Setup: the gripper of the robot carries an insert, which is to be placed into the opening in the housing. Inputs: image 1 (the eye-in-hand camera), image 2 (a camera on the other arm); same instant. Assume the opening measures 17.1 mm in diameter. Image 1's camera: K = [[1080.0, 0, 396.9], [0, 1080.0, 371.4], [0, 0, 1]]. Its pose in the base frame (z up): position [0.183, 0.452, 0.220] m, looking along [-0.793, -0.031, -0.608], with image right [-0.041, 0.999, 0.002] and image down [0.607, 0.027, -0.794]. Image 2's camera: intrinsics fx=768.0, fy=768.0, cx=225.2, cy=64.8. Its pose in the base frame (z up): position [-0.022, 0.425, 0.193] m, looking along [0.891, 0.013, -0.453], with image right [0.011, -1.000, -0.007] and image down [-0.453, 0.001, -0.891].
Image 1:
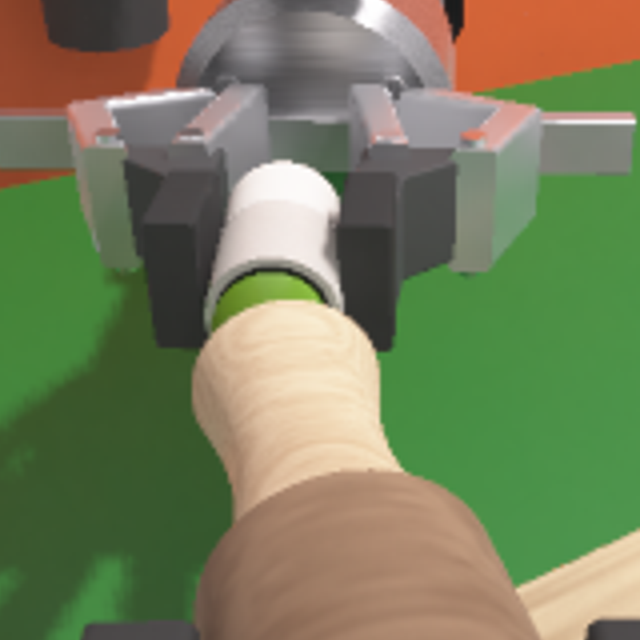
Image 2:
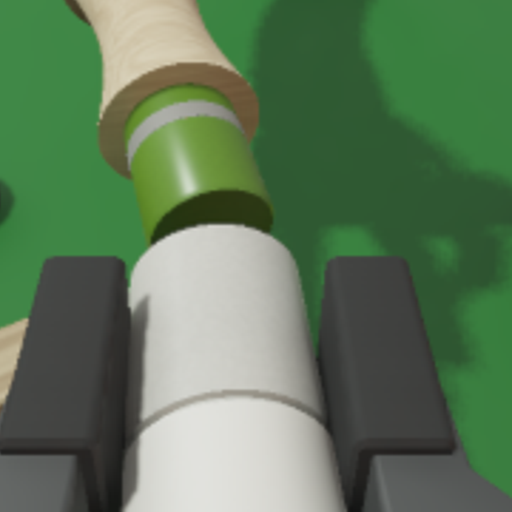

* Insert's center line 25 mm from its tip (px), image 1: (292, 404)
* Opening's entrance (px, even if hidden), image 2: (215, 286)
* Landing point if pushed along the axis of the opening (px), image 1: (271, 304)
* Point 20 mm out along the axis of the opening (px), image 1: (265, 391)
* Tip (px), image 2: (212, 233)
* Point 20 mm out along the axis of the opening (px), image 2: (206, 178)

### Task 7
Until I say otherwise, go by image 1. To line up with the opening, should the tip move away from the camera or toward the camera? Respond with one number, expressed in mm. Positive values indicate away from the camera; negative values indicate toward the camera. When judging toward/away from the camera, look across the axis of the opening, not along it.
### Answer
+2.4

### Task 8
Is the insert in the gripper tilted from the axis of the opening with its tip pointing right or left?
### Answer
Left
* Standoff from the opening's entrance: 6.5 mm

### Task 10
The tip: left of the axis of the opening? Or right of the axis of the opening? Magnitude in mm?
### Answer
0.5 mm left
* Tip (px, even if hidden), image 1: (269, 326)
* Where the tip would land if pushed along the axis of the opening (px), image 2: (215, 272)

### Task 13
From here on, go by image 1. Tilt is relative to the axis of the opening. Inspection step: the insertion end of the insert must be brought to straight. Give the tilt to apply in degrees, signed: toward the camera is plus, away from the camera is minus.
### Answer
7°

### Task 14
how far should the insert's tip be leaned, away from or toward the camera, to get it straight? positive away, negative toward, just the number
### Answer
-7°
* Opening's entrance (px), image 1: (273, 319)
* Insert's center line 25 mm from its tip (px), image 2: (174, 107)
